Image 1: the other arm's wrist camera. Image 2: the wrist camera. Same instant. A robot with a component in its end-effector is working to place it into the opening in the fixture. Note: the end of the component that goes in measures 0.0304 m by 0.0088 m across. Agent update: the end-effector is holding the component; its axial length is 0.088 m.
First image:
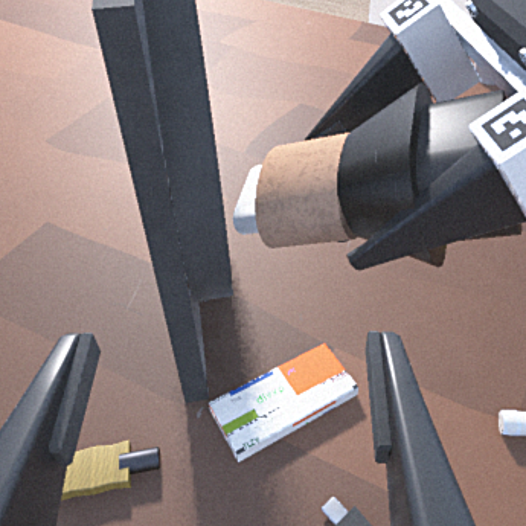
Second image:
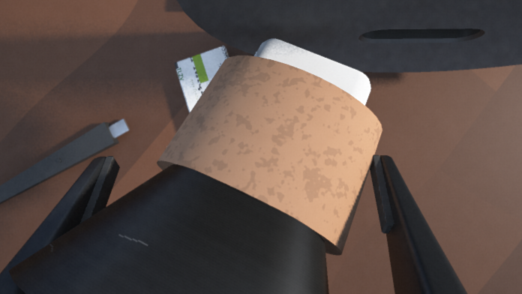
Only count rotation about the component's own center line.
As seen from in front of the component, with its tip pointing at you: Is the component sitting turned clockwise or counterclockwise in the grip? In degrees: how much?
3° counterclockwise

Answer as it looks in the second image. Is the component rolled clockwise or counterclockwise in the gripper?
clockwise

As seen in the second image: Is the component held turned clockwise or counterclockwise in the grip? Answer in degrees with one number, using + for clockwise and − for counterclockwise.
3

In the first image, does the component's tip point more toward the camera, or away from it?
away

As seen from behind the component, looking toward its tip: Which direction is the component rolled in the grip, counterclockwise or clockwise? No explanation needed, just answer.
clockwise
